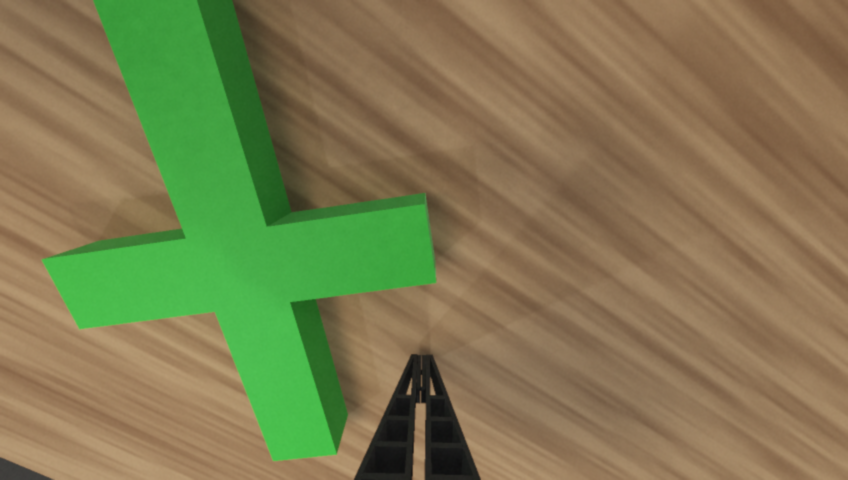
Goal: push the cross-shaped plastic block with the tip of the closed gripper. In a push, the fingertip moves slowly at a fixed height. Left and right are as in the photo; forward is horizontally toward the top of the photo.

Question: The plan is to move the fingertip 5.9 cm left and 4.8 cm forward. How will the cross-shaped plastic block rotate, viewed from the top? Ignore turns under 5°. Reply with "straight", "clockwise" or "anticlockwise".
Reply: straight

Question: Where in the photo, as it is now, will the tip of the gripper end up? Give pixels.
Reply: (260, 249)

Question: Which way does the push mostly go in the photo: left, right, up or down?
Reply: left

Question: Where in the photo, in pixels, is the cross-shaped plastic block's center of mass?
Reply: (254, 260)
